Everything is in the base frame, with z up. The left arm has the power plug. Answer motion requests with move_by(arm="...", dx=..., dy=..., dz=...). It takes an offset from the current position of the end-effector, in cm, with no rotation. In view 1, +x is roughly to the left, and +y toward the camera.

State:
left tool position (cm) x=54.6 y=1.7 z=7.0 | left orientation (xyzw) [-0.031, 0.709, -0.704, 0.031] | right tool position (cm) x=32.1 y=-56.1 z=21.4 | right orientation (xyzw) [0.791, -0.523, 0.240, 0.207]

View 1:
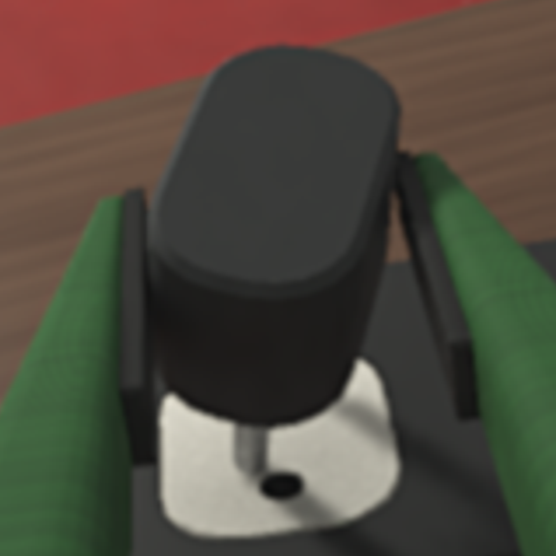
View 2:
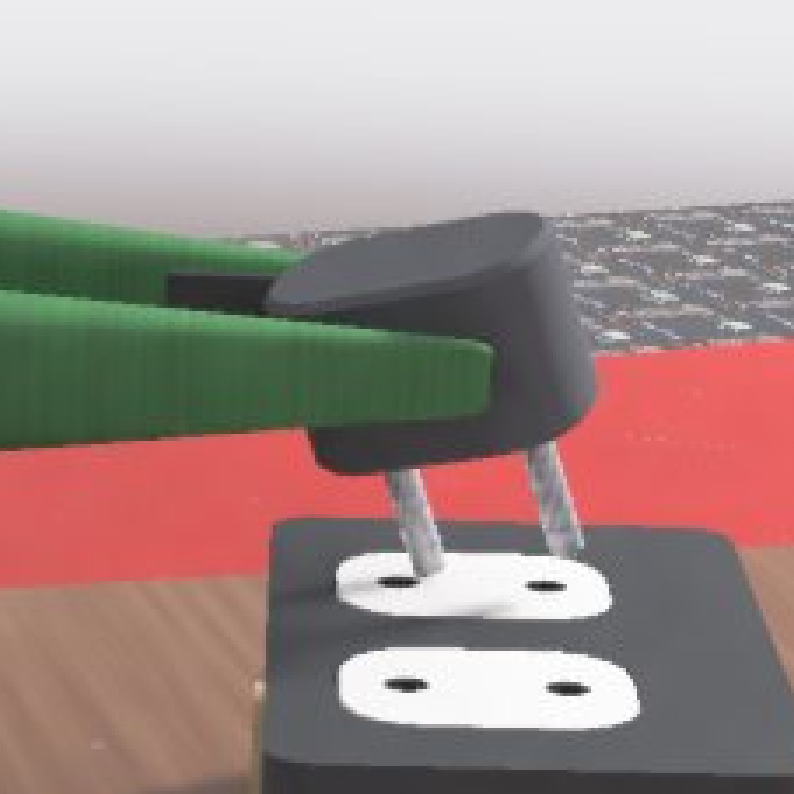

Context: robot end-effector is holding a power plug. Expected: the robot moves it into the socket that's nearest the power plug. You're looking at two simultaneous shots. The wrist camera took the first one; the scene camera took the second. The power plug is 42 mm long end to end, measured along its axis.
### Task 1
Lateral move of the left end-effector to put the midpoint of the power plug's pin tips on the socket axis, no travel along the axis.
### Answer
move_by(arm="left", dx=0.0, dy=0.3, dz=0.0)
